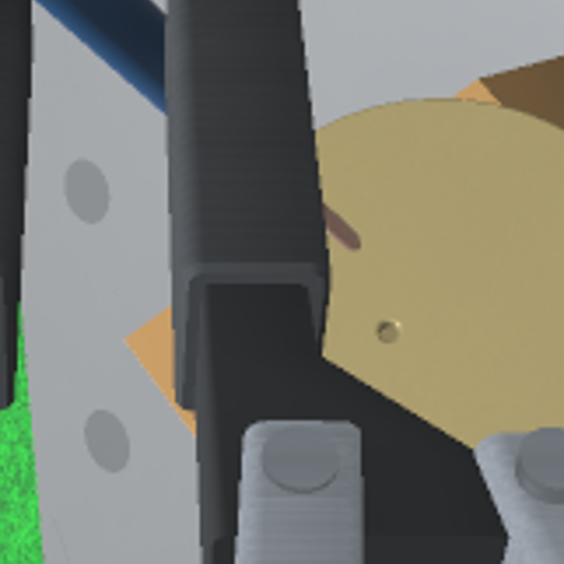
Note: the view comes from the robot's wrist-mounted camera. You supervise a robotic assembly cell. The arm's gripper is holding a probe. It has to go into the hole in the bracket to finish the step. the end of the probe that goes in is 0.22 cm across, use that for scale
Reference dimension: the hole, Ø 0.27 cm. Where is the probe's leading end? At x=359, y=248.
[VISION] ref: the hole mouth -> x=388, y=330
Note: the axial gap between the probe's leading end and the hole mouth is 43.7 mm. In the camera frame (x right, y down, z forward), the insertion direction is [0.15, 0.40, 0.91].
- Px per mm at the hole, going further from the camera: 7.2
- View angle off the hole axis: 16 degrees
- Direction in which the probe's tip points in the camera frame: [0.38, 0.36, 0.85]
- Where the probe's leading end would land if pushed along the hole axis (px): x=378, y=347
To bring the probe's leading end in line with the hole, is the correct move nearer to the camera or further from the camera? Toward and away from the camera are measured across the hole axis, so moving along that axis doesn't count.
Further
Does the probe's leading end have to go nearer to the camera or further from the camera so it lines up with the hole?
Further
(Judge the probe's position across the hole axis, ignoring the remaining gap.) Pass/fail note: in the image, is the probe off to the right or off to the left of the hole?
Off to the left
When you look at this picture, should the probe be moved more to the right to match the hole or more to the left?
right
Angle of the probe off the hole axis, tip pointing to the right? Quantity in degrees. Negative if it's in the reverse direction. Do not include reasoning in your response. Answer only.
13
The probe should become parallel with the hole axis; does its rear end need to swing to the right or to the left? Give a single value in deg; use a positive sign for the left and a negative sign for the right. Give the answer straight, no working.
-13
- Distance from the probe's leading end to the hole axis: 3 mm
